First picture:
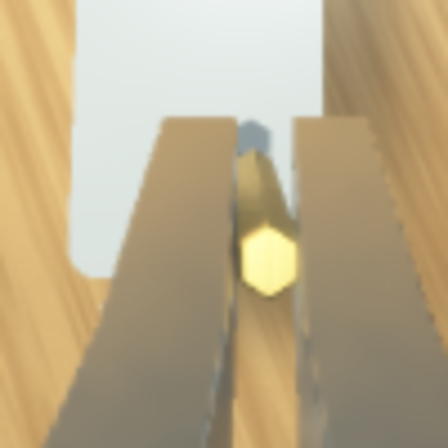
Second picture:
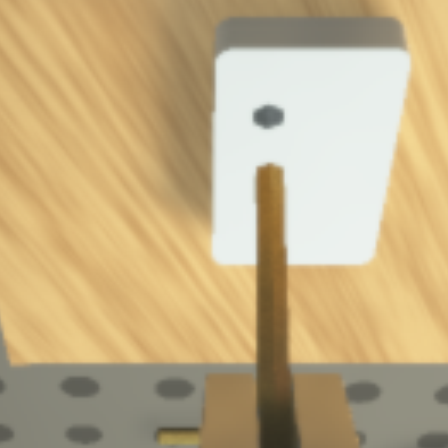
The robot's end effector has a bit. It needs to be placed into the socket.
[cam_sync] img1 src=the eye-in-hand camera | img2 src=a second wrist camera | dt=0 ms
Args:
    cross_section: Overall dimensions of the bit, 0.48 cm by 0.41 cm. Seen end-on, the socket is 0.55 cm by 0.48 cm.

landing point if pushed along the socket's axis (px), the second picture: [266, 113]

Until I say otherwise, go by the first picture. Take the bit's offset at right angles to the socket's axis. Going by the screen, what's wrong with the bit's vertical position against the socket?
It's low

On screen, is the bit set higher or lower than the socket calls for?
lower
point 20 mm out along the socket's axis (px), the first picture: [248, 179]
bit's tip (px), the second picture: [269, 171]
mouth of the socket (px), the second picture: [268, 116]
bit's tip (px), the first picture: [253, 172]
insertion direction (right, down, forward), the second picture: [0.00, -0.76, 0.65]
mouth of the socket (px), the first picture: [250, 143]

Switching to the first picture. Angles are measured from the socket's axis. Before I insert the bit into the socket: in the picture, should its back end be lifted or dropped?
Dropped

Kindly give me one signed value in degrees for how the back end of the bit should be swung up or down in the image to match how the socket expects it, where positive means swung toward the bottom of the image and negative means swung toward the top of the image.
+5°
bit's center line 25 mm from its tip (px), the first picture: [258, 200]
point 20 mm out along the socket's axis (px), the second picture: [274, 211]

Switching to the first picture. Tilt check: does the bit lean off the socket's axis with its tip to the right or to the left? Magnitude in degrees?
1 deg left
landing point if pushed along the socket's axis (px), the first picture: [254, 150]

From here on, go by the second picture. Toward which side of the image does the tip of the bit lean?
Right

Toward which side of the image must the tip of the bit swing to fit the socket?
Left
